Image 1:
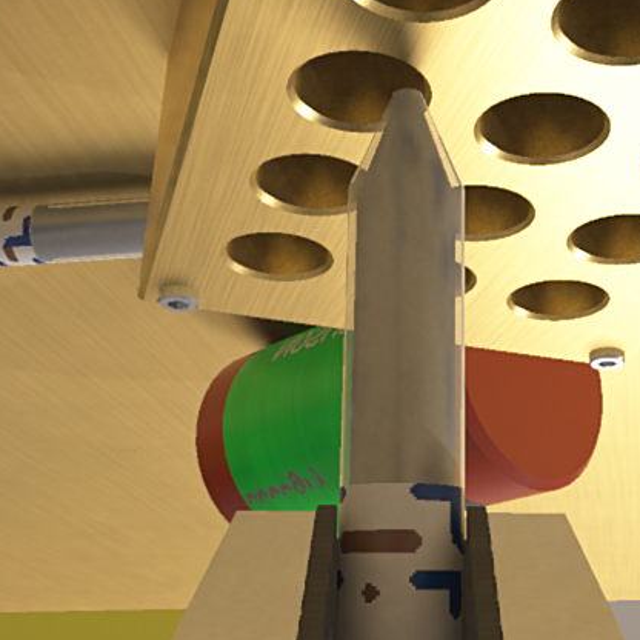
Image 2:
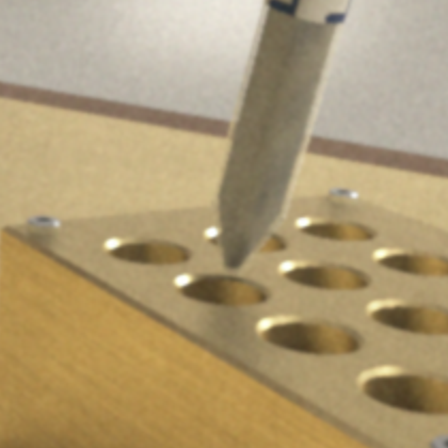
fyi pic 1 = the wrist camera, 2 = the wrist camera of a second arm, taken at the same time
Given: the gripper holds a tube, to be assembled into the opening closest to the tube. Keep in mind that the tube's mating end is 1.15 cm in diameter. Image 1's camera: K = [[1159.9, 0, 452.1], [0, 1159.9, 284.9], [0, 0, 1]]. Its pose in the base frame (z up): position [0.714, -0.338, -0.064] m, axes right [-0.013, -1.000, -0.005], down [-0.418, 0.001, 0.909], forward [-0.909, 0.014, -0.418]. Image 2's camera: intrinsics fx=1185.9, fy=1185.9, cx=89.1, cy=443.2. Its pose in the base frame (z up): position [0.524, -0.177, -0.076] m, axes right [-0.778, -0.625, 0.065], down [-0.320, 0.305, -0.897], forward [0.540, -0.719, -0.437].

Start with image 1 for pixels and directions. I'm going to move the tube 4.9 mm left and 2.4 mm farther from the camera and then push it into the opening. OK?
No. Tilt the tube's back end 10 degrees closer to the camera, pivoting on its leading end. Then make that move, and push it straight in.
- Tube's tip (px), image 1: [407, 94]
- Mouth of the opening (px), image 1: [359, 93]
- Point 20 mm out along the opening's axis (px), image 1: [351, 267]
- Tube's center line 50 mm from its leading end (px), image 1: [400, 605]
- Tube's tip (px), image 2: [230, 270]
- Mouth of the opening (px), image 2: [222, 289]
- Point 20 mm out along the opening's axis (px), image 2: [238, 157]
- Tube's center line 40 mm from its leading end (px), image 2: [304, 8]
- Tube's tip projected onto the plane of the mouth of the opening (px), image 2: [229, 279]
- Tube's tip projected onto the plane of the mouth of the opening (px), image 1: [408, 82]
